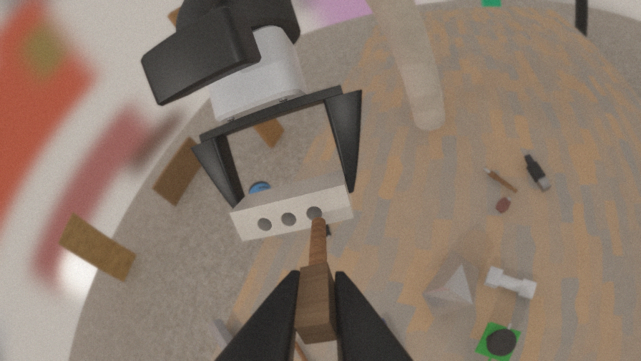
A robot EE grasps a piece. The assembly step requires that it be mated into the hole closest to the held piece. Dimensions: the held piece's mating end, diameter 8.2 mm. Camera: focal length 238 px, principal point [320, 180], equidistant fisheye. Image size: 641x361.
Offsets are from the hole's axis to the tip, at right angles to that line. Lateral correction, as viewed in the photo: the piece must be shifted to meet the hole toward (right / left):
Left
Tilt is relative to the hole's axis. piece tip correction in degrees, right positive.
4
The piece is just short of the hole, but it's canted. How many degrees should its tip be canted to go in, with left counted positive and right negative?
-4°
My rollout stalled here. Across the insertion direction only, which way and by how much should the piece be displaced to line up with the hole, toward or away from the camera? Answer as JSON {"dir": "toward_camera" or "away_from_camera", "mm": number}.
{"dir": "toward_camera", "mm": 3.7}
